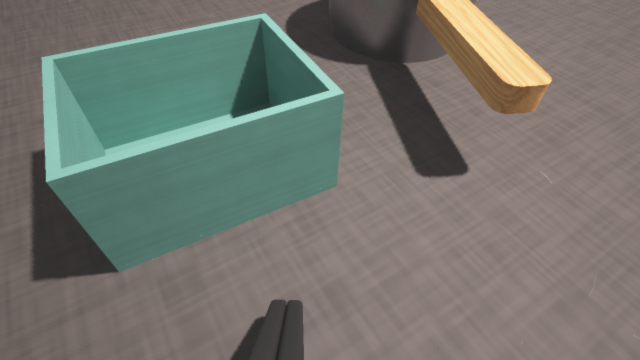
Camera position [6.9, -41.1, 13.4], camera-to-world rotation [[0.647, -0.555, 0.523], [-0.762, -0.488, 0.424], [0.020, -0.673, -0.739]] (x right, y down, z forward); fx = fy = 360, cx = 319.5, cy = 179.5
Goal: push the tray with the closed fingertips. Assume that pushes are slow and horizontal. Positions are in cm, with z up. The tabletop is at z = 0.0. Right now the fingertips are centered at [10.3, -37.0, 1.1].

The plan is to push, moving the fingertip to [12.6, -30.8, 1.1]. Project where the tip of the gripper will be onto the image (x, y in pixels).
[223, 183]

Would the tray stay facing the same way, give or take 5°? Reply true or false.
true

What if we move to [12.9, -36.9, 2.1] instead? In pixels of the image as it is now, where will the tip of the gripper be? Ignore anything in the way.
[330, 240]
